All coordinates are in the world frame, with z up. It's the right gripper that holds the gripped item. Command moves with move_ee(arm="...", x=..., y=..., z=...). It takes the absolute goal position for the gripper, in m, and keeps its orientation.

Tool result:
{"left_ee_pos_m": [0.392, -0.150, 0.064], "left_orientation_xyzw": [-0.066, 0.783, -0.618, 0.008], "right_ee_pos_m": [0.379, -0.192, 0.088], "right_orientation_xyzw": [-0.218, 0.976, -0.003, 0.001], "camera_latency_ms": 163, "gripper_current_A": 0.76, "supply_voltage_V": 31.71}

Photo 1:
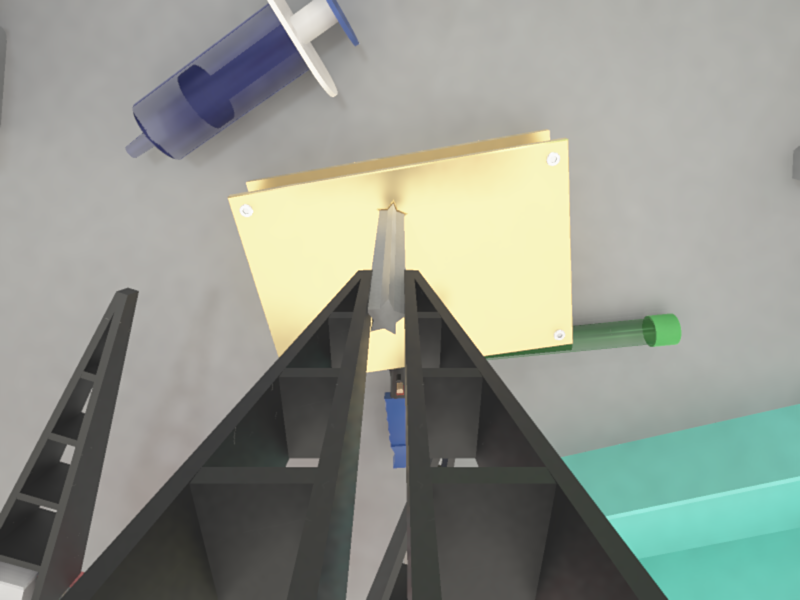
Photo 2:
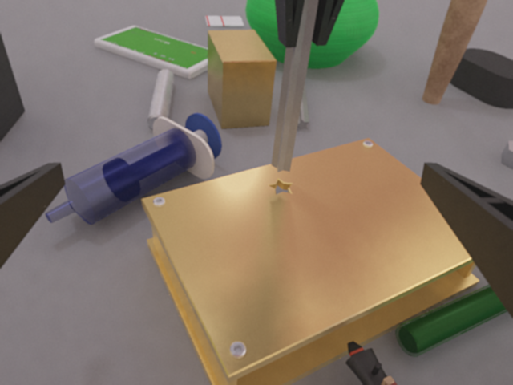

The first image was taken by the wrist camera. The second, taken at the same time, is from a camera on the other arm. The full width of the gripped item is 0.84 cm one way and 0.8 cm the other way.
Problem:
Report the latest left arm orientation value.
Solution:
[-0.066, 0.783, -0.618, 0.008]
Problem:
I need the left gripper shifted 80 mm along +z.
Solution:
move_ee(arm="left", x=0.392, y=-0.150, z=0.144)
